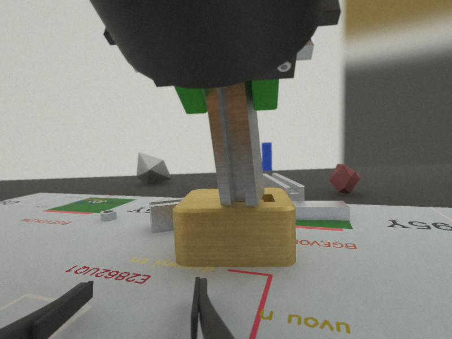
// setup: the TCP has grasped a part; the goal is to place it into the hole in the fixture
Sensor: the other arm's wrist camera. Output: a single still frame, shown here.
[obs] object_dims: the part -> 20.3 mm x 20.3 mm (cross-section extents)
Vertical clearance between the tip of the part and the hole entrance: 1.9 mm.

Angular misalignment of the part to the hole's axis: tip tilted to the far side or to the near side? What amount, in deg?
7° to the far side

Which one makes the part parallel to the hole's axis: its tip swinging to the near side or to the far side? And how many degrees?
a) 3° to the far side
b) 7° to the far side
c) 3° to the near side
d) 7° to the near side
d

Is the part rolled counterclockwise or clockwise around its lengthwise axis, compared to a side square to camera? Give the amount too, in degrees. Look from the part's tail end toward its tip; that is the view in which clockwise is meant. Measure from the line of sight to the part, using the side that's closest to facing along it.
17° clockwise

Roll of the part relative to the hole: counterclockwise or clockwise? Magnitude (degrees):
14° clockwise

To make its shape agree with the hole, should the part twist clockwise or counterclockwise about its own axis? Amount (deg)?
14° counterclockwise

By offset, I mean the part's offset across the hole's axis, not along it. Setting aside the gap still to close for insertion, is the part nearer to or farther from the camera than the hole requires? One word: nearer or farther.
nearer

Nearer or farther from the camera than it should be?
nearer

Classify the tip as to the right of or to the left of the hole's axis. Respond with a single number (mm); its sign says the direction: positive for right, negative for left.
-7.4
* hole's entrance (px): [256, 198]
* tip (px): [243, 199]
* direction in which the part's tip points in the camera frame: [0.13, 0.97, 0.22]
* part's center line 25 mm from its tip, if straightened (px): [242, 155]
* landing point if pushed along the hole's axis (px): [243, 203]
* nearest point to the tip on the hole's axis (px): [256, 195]
